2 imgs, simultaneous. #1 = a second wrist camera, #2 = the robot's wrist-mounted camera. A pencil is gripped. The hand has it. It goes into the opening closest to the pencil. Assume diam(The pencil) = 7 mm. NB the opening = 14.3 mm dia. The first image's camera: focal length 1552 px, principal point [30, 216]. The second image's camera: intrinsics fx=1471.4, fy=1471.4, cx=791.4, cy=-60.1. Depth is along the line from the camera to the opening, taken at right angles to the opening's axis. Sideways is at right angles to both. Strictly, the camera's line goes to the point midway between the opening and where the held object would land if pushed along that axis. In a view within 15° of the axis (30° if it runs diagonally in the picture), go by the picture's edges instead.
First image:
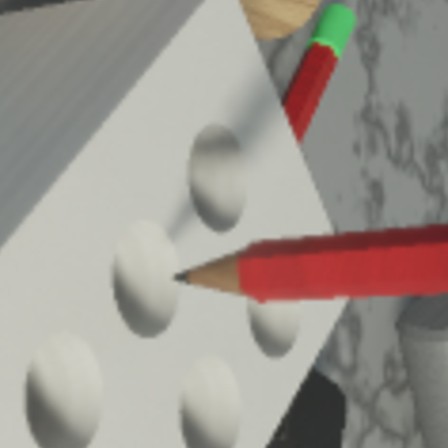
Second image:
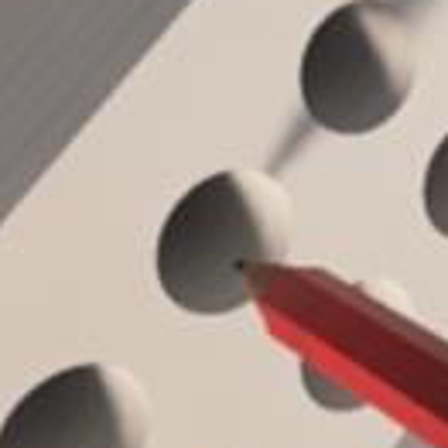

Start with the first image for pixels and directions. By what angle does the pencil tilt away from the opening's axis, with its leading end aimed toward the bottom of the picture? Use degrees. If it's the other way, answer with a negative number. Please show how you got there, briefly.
Leading end at [174, 277]
30 mm back along its center line: [395, 261]
If it were straight, that would be at [411, 268]
The difference has a component of 7.0 px toward the top of the picture
At about 9.57 px/mm, that's 7.0 / 9.57 = 0.7 mm
Its tail end leans asin(0.7 / 30) = 1° that way, so its leading end points toward the bottom of the picture
Final answer: +1

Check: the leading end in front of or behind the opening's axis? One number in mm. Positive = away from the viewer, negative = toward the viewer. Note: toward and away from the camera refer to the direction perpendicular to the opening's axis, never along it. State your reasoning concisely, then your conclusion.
The first image: leading end at [174, 277], opening at [147, 279]
The second image: leading end at [236, 264], opening at [226, 241]
Let g be the gap along the axis, d the offset away from the first image's camera, and s the offset downward in the first image
s ≈ 0.0 mm
In the first image it looks 3.2 mm out along the axis: 0.82 g + 0.57 d = 3.2
In the second image it looks 1.4 mm across the axis (down is positive): -0.68 d + 0.73 s = 1.4
Solving: g = 5.3 mm, d = -2.1 mm
Final answer: -2.1

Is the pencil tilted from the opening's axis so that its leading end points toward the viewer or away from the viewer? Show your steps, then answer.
If it were straight, the pencil would be seen about 56° from end-on
It's seen about 50° from end-on
Its tail end leans 56 - 50 = 6° toward the viewer, so its leading end points away from the viewer
Final answer: Away
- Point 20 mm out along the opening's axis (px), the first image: [293, 273]
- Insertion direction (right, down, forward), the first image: [-0.77, 0.06, 0.63]
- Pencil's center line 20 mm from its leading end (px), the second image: [340, 329]
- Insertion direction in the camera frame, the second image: [-0.77, -0.12, 0.62]
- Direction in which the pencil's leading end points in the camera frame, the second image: [-0.70, -0.12, 0.70]
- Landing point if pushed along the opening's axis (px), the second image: [206, 249]
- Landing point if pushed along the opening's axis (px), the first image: [137, 279]
